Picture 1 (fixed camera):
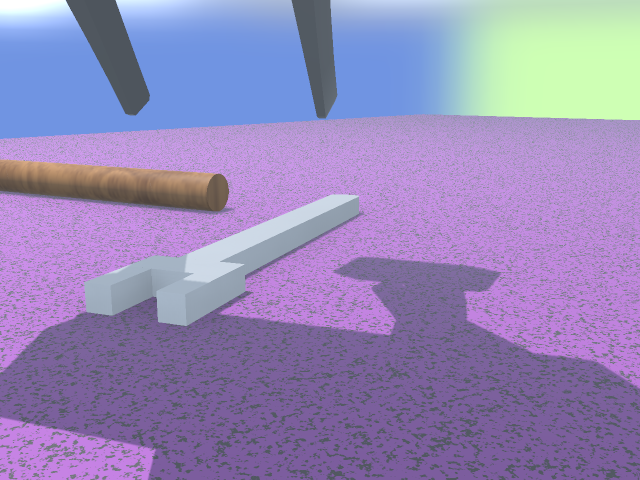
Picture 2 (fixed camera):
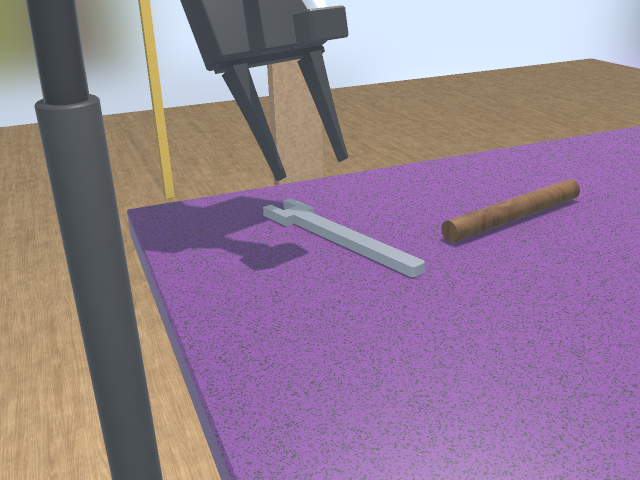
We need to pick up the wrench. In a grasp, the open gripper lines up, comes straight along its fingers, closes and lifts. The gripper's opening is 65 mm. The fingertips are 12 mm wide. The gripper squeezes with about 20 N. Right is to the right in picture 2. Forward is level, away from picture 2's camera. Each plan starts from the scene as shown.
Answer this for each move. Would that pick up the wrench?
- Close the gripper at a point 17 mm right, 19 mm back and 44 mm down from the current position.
Yes
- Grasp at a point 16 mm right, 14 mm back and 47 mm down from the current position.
Yes
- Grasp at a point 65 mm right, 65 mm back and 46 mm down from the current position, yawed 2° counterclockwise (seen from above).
Yes
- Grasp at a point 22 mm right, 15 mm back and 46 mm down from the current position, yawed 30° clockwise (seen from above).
No
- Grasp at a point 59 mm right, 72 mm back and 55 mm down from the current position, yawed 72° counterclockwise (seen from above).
No
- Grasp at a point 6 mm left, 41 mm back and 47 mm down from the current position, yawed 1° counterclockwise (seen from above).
No
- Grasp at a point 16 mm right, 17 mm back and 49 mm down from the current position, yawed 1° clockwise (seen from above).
Yes
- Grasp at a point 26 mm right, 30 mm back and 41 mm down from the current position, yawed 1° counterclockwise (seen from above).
No
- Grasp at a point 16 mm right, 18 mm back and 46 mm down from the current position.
Yes
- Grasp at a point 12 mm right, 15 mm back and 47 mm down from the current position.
Yes
